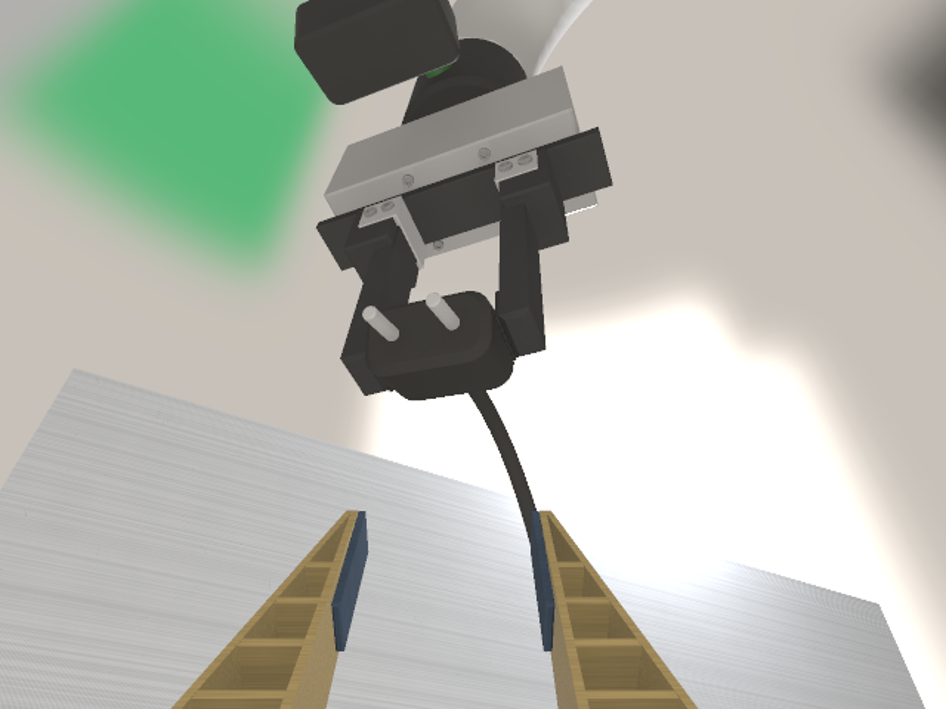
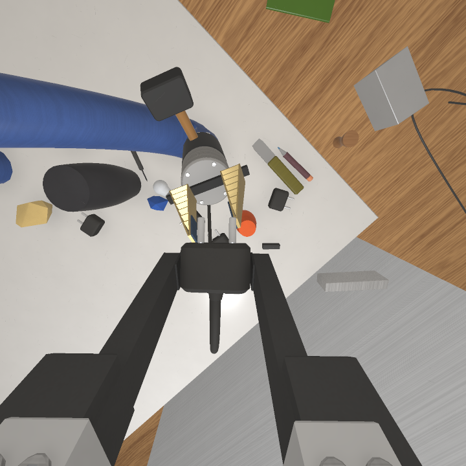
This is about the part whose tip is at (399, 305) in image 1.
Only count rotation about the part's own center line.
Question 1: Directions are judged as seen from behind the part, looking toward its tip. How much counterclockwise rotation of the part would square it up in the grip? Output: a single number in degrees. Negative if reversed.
-5
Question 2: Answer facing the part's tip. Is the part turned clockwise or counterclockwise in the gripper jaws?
Clockwise
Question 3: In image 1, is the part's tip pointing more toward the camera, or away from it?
Toward
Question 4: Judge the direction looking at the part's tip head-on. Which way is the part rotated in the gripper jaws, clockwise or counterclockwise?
Clockwise
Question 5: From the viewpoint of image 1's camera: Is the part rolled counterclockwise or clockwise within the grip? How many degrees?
5° clockwise
